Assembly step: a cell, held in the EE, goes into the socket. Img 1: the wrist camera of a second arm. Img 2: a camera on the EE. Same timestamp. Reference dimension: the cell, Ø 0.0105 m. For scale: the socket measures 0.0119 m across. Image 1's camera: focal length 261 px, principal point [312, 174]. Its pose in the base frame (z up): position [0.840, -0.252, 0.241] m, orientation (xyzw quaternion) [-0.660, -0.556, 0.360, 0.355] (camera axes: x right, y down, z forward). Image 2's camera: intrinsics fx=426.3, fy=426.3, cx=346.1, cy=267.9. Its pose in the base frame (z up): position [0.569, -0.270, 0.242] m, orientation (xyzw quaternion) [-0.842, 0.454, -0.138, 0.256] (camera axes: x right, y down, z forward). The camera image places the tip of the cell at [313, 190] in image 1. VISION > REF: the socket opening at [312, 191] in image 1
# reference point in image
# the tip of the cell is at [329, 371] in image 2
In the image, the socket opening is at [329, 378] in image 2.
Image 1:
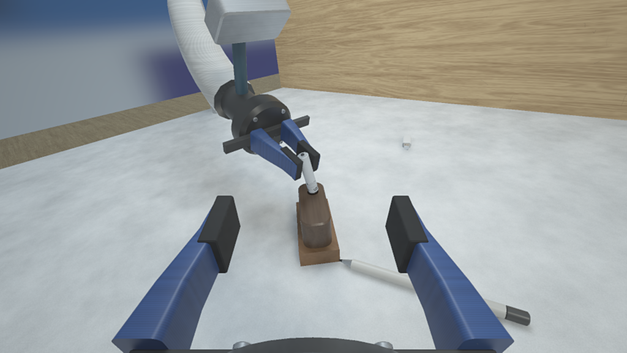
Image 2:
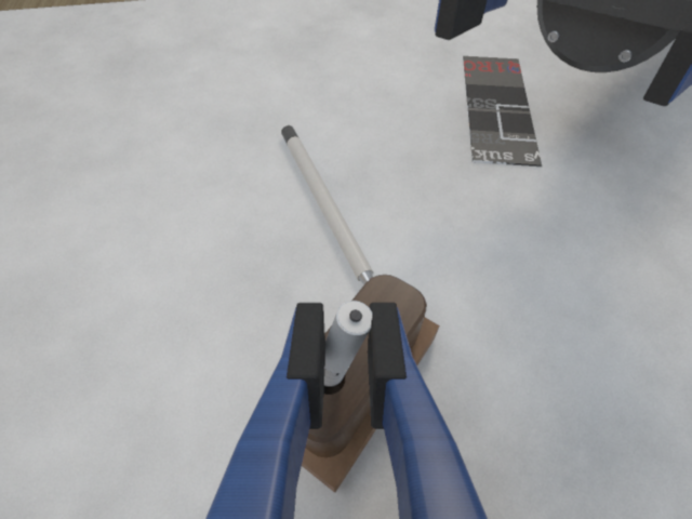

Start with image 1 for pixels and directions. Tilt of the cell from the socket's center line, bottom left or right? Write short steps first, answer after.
Bottom at [313, 190]
30 mm back along its center line: [306, 167]
If it were straight, that would be at [310, 164]
The difference has a component of 4.9 px left
At about 1.02 px/mm, that's 4.9 / 1.02 = 4.8 mm
Its top leans asin(4.8 / 30) = 9° that way, so its bottom points right
Final answer: Right

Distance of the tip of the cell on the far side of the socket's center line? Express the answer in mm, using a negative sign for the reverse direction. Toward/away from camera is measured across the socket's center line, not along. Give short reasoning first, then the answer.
Image 1: bottom at [313, 190], socket at [312, 191]
Image 2: bottom at [329, 371], socket at [329, 378]
Let g be the gap along the axis, d the offset away from image 1's camera, and s the offset to the right in image 1
s ≈ 0.8 mm
In image 1 it looks 1.9 mm out along the axis: 0.84 g + 0.55 d = 1.9
In image 2 it looks 2.3 mm out along the axis: 0.33 g - 0.68 d + 0.66 s = 2.3
Solving: g = 3.0 mm, d = -1.1 mm
Final answer: -1.1

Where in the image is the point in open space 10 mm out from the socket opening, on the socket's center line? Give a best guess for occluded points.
[312, 183]

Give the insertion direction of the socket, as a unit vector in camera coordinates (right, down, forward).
[0.08, 0.87, 0.49]

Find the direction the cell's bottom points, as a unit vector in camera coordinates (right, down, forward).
[0.23, 0.78, 0.58]

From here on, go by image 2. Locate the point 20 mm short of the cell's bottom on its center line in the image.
[339, 350]

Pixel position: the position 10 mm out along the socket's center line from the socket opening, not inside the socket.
[328, 368]

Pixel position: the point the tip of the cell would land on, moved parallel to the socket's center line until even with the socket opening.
[329, 374]

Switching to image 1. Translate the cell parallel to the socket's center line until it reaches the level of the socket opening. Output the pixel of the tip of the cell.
[313, 192]

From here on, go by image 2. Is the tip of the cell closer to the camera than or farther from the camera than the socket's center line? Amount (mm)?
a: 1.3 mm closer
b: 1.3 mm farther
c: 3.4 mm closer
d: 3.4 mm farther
b

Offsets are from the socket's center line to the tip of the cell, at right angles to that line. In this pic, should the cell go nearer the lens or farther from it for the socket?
Nearer

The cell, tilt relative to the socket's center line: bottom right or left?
Left

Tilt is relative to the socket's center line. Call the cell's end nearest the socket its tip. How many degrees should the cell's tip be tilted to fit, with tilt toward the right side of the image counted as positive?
11°
